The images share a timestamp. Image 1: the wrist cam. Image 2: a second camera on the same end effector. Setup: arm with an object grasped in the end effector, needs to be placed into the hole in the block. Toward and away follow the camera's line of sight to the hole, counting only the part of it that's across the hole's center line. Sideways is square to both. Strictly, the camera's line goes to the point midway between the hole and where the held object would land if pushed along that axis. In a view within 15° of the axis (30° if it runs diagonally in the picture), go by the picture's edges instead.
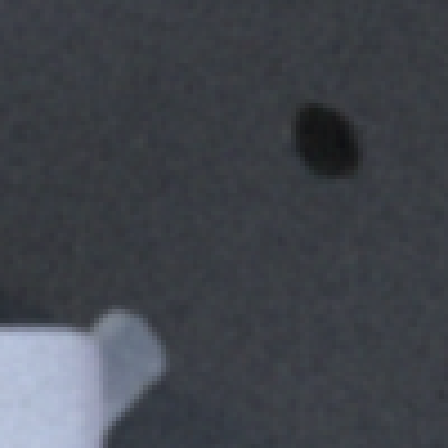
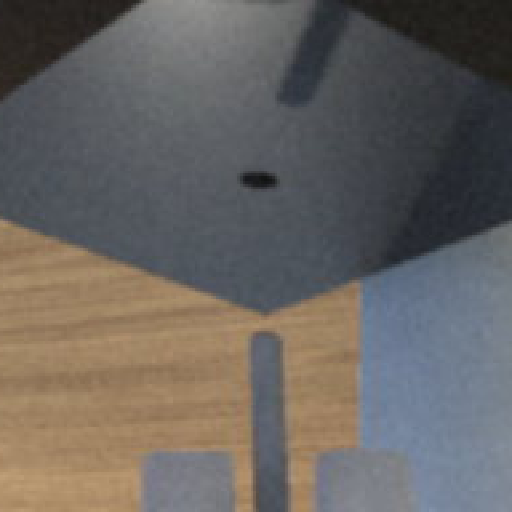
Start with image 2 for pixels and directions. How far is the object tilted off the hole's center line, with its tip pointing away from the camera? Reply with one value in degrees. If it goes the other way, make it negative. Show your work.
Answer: If it were straight, the object would be seen about 71° from end-on
It's seen about 73° from end-on
Its rear end leans 73 - 71 = 2° away from the camera, so its tip points towards the camera
Final answer: -2
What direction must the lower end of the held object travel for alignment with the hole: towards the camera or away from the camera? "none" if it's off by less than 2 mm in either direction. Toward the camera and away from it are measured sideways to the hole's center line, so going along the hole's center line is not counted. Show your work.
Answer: Image 2: tip at (265, 335), hole at (259, 180)
Image 1: tip at (136, 341), hole at (323, 144)
Let g be the gap along the axis, d the offset away from image 2's camera, and s the offset to the right in image 2
s ≈ 1.6 mm
In image 2 it looks 19.4 mm out along the axis: 0.9 g + 0.44 d = 19.4
In image 1 it looks 0.9 mm across the axis (down is positive): -0.79 d + 0.61 s = 0.9
Solving: g = 21.5 mm, d = 0.1 mm
Final answer: none
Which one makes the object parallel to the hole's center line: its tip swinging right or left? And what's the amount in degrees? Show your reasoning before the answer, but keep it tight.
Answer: Tip at (265, 335)
10 mm back along its center line: (268, 417)
If it were straight, that would be at (262, 416)
The difference has a component of 6.1 px right
At about 8.09 px/mm, that's 6.1 / 8.09 = 0.8 mm
Its rear end leans asin(0.8 / 10) = 5° that way, so its tip points left
Final answer: 5° right
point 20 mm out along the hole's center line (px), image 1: (152, 303)
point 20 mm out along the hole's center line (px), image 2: (253, 323)
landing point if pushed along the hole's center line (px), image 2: (270, 181)
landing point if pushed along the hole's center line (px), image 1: (321, 167)
